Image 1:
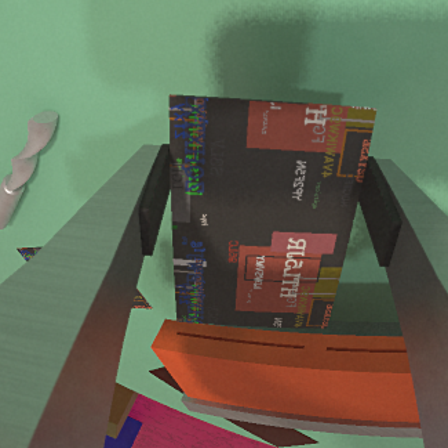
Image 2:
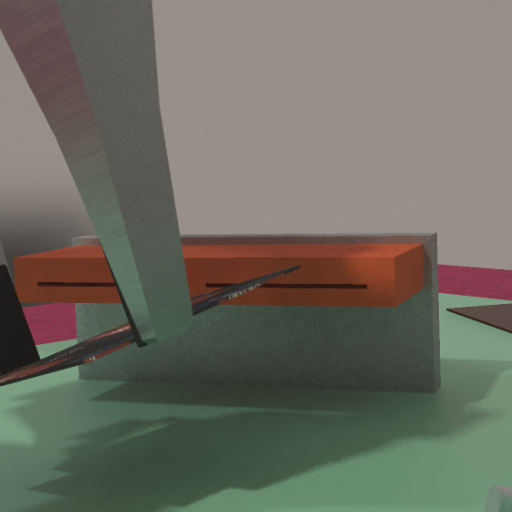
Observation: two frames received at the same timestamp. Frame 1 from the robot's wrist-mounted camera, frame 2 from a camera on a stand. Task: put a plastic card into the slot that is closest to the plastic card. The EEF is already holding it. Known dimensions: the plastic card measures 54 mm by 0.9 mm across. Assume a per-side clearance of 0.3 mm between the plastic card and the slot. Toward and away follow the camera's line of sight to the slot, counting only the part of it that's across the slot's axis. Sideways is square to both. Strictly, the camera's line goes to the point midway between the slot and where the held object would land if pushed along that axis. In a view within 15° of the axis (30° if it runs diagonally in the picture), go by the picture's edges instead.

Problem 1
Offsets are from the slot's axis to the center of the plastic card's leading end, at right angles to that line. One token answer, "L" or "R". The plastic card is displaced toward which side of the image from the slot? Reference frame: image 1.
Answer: R
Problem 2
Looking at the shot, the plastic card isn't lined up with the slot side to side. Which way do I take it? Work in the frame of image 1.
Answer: Left
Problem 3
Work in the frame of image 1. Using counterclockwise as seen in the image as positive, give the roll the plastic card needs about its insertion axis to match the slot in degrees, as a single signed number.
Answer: -17
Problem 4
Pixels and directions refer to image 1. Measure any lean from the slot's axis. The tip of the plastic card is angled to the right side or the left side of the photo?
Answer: It is angled to the left side.
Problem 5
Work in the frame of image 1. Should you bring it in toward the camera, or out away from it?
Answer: Out away from it
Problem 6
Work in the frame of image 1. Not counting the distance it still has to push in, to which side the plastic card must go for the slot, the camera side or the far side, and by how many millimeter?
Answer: To the far side, 8 mm.
